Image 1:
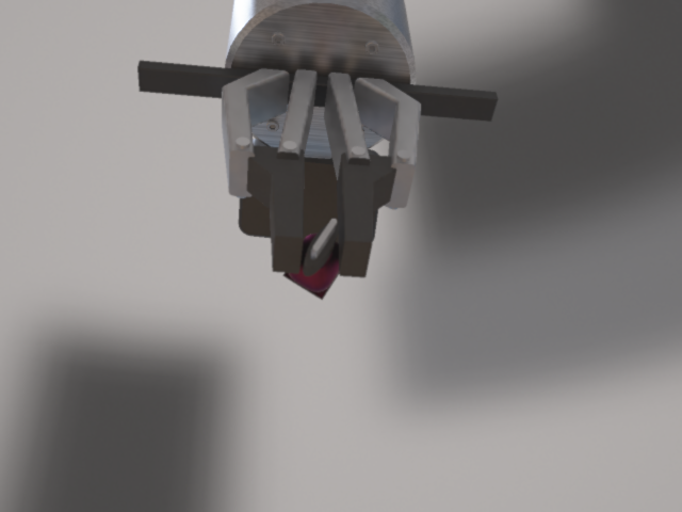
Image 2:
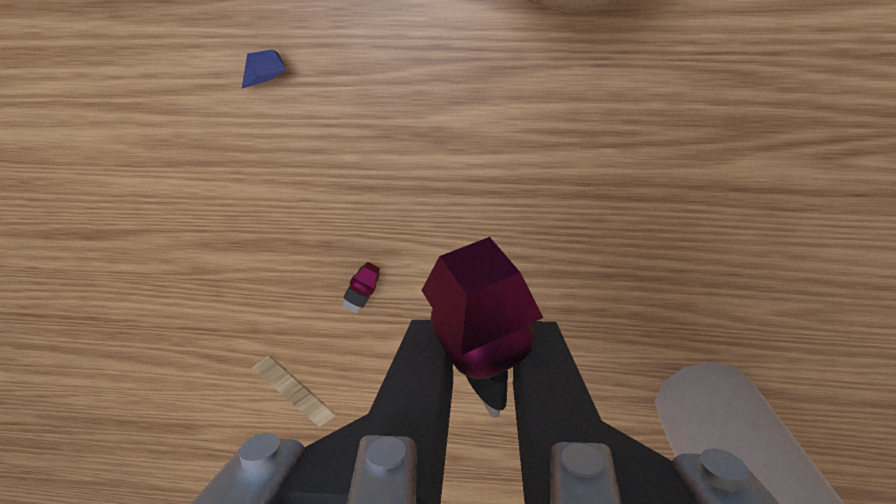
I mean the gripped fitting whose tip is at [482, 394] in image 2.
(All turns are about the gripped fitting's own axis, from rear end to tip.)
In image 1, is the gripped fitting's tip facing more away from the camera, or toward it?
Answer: toward
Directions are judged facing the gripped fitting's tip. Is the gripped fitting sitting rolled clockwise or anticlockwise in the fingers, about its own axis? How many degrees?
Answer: 29 degrees clockwise
